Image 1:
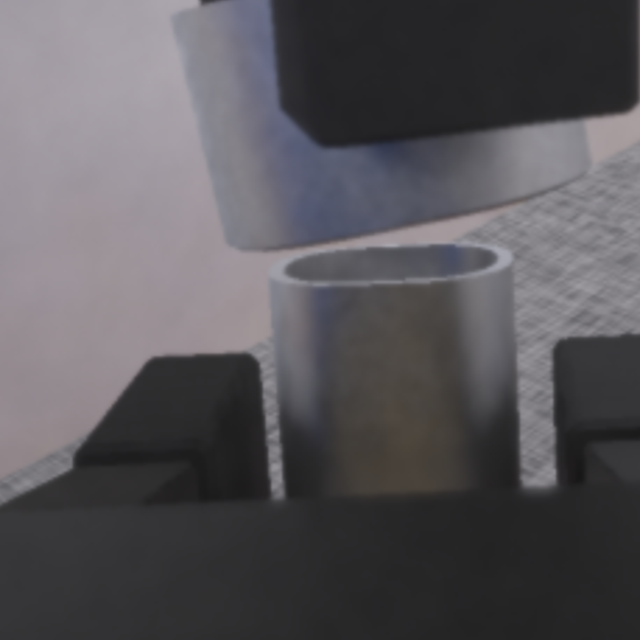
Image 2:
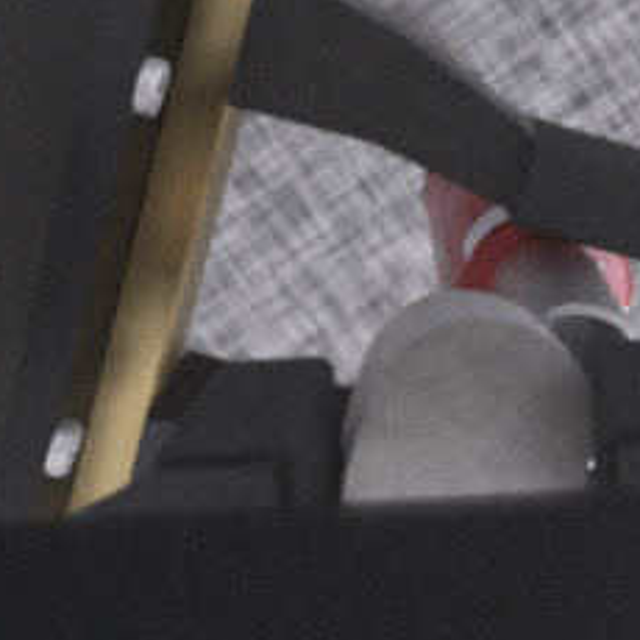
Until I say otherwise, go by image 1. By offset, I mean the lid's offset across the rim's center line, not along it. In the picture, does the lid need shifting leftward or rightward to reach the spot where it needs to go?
It needs shifting leftward.

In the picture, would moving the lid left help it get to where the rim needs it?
Yes

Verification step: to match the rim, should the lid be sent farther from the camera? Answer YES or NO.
YES

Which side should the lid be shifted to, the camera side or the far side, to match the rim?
The far side, 11.1 mm.

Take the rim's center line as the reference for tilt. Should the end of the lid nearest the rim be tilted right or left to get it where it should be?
left
